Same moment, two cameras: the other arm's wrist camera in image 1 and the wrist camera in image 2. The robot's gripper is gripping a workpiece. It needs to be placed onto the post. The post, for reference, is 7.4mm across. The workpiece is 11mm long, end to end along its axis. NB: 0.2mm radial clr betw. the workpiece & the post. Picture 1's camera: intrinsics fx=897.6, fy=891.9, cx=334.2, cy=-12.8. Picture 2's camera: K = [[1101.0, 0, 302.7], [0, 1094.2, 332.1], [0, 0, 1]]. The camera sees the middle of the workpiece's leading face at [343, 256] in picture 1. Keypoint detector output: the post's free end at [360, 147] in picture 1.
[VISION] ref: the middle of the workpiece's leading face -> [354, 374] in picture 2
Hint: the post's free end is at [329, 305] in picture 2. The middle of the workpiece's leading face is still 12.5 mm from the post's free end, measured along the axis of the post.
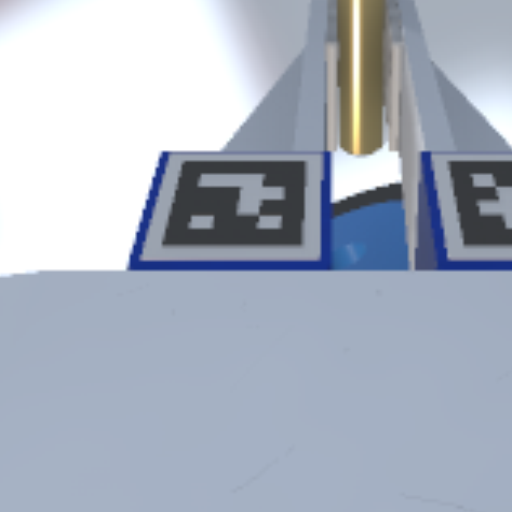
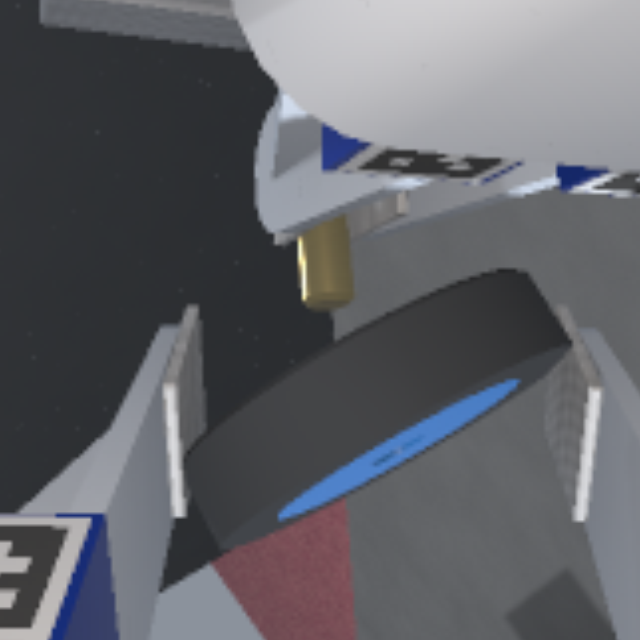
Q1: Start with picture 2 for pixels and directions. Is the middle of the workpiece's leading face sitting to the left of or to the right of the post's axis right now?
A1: right
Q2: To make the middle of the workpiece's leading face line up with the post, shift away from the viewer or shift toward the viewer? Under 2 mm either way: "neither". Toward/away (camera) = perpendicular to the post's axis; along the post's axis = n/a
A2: away
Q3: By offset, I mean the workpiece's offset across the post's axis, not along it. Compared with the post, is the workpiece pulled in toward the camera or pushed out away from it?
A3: Pulled in
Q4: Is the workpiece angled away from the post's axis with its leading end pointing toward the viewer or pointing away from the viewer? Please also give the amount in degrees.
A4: 0 deg
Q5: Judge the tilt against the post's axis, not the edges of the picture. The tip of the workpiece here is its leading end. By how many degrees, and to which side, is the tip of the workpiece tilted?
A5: 24° to the left
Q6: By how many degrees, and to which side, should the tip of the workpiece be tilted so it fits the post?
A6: 24° to the right
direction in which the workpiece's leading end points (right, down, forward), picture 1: [-0.38, -0.91, -0.13]
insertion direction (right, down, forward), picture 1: [-0.01, -0.94, -0.33]
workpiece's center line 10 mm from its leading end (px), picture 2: [394, 443]
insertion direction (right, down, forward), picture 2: [-0.08, -0.97, 0.23]
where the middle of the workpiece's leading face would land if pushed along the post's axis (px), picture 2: [345, 279]
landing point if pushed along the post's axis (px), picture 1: [343, 187]
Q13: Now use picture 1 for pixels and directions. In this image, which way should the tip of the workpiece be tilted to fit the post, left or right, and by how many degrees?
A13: Right, 22 degrees
